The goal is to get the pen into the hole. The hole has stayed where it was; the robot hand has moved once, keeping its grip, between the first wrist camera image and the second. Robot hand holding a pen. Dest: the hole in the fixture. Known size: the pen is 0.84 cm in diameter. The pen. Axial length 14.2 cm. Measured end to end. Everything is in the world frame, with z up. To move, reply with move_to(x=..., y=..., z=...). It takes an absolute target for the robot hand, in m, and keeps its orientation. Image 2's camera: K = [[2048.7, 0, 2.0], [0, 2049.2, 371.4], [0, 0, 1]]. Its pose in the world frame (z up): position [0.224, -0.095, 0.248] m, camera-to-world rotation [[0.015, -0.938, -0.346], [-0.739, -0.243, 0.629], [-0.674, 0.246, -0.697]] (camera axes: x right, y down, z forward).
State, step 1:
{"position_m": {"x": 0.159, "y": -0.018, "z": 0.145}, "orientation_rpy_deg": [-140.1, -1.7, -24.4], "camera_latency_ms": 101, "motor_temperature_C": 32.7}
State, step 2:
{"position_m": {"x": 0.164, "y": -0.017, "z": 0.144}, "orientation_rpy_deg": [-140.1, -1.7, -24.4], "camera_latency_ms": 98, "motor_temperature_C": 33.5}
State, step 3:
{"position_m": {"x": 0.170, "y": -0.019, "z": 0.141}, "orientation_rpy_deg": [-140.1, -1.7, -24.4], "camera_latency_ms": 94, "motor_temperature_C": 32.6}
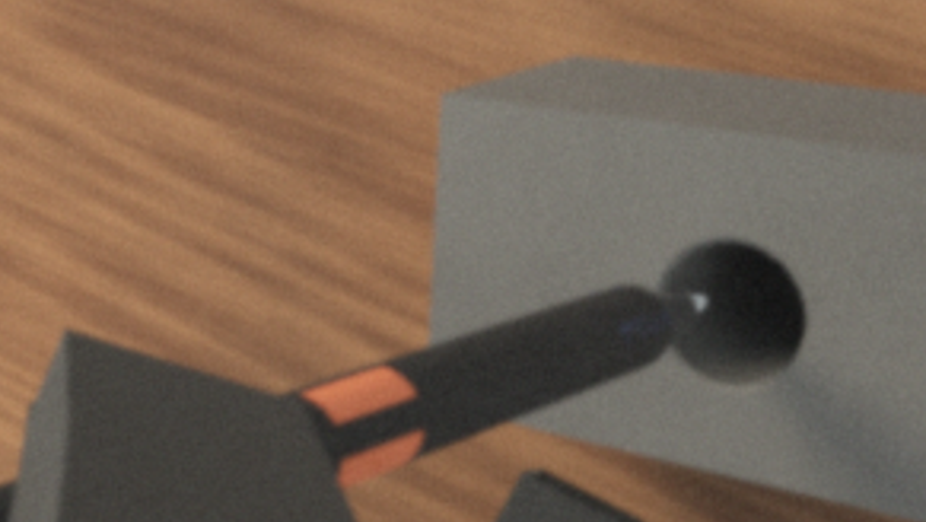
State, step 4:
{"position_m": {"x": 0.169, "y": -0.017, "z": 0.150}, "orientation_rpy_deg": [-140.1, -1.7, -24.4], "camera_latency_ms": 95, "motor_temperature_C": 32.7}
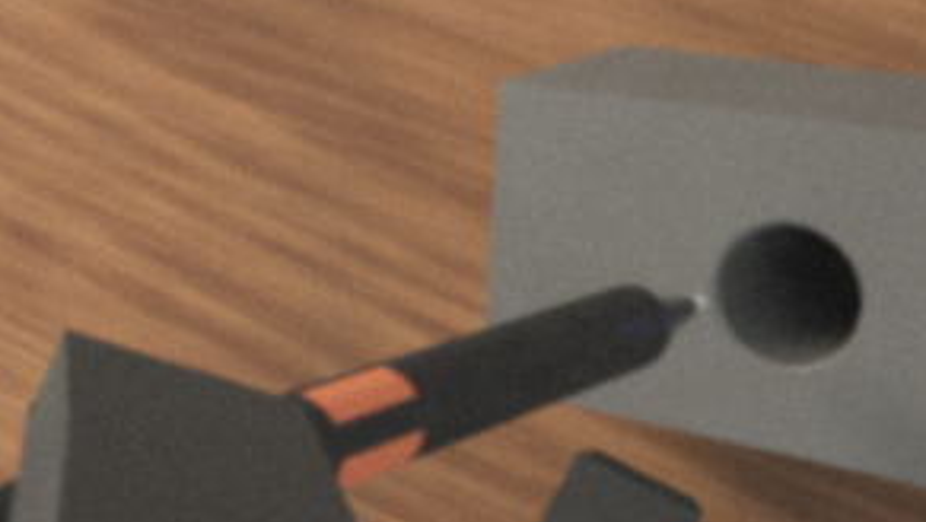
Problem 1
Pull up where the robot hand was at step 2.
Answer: {"x": 0.164, "y": -0.017, "z": 0.144}

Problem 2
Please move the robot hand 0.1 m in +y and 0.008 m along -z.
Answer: move_to(x=0.169, y=0.083, z=0.142)

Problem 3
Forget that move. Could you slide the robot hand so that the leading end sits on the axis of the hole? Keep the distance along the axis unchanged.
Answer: move_to(x=0.168, y=-0.021, z=0.150)
